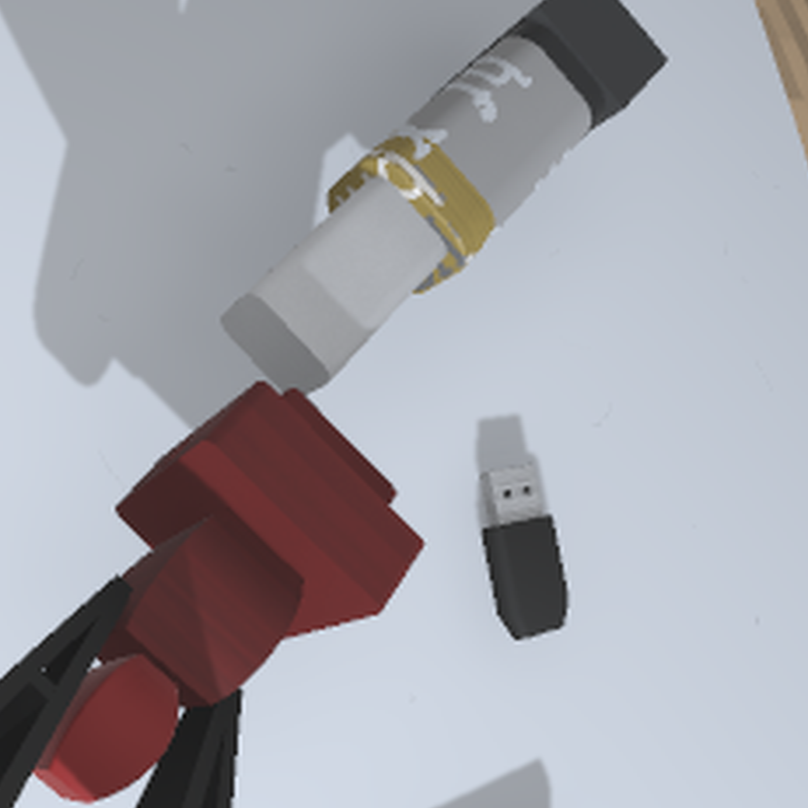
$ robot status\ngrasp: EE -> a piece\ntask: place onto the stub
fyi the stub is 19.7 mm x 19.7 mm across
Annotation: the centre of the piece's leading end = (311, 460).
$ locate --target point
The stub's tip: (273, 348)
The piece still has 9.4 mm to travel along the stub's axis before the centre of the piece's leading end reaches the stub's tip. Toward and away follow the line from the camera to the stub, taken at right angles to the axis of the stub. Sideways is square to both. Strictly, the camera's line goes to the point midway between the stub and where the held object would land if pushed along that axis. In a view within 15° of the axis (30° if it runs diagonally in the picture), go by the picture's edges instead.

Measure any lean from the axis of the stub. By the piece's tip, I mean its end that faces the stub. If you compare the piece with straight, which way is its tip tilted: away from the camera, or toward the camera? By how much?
Away from the camera, 11 degrees

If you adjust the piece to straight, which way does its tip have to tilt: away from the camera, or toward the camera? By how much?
Toward the camera, 11 degrees

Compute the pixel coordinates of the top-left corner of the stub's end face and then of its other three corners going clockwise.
(215, 321), (252, 288), (337, 379), (291, 402)

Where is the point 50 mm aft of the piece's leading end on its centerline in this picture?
(126, 693)

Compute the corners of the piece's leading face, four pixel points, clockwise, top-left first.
(230, 430), (295, 383), (402, 493), (326, 526)

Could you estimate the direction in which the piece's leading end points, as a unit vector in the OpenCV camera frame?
[0.40, -0.56, 0.72]

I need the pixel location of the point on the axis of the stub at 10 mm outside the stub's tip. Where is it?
(234, 388)

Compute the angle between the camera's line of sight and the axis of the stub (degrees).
65°

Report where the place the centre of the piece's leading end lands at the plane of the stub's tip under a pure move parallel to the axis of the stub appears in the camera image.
(345, 421)
